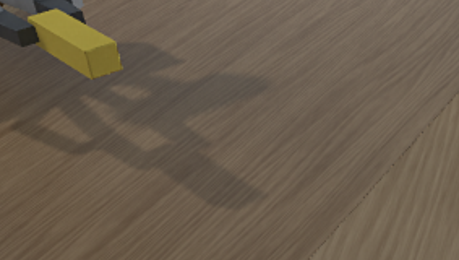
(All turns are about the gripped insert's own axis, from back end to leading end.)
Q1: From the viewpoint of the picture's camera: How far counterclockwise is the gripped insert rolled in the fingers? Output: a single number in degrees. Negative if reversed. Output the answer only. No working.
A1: -1
